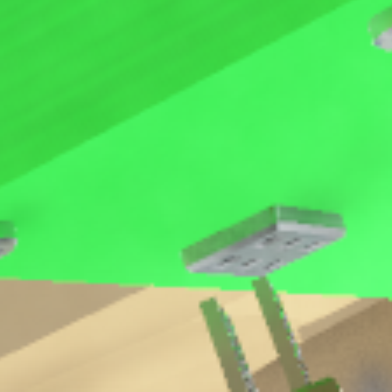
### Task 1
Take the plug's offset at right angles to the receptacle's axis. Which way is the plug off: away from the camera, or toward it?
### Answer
toward
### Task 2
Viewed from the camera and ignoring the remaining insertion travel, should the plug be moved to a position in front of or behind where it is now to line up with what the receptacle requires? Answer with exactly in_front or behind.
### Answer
behind
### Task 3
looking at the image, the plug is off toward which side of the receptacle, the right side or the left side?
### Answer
the left side
